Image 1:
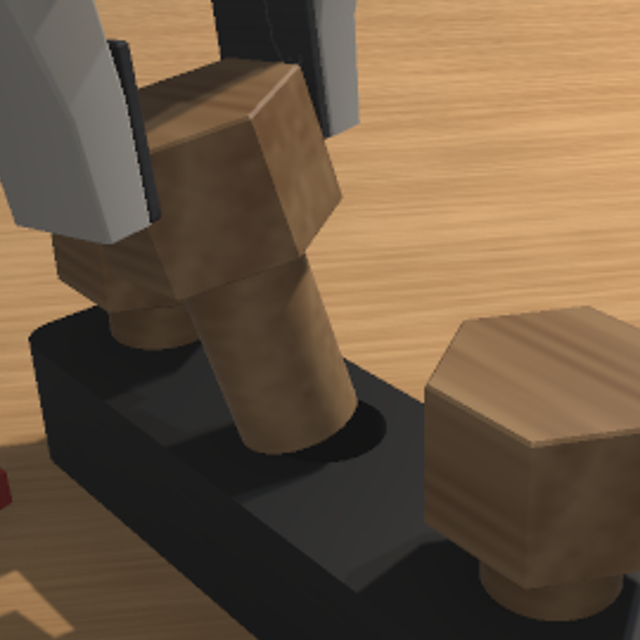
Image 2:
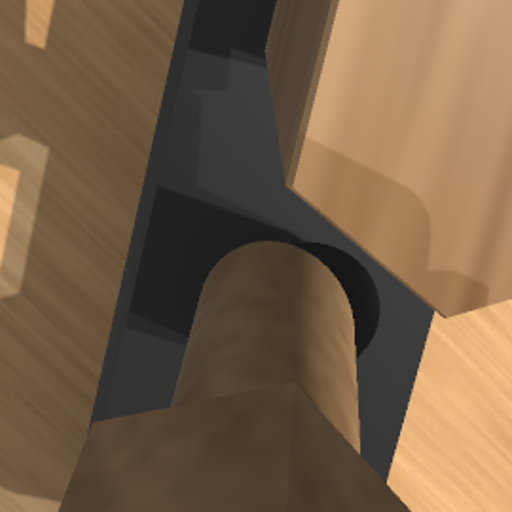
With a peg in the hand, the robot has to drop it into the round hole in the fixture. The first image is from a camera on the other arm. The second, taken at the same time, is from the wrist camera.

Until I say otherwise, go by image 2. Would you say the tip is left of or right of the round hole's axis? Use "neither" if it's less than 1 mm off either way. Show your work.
Tip at (274,323), round hole at (304,310)
Gap along the axis ≈ 4.2 mm
Pushed straight in, it lands at (272,296)
Its miss has a component of 30.5 px left
Scale that way ≈ 7.06 px/mm
Offset = 30.5 / 7.06 = 4.3 mm
=> Left

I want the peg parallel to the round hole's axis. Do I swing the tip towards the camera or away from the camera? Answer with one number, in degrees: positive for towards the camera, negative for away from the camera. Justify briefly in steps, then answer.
Tip at (274,323)
20 mm back along its center line: (261,449)
If it were straight, that would be at (292,487)
The difference has a component of 34.7 px towards the camera
At about 8.05 px/mm, that's 34.7 / 8.05 = 4.3 mm
Its tail end leans asin(4.3 / 20) = 12° that way, so its tip points away from the camera
=> 12

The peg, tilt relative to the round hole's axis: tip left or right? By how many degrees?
Right, 8 degrees

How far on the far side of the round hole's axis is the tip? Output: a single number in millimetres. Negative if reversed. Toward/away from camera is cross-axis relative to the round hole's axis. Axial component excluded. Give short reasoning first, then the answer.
Image 2: tip at (274,323), round hole at (304,310)
Image 1: tip at (298,415), round hole at (326,428)
Let g be the gap along the axis, d the offset away from image 2's camera, and s the offset to the right in image 2
s ≈ -4.3 mm
In image 2 it looks 0.8 mm out along the axis: 0.7 g + 0.71 d + 0.02 s = 0.8
In image 1 it looks 2.4 mm out along the axis: 0.83 g - 0.3 d + 0.46 s = 2.4
Solving: g = 4.2 mm, d = -2.9 mm
=> -2.9
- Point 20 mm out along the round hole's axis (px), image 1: (321,329)
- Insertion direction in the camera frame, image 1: [0.02, 0.87, 0.49]
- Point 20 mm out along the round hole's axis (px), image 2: (328,463)
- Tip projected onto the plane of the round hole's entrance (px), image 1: (299,436)
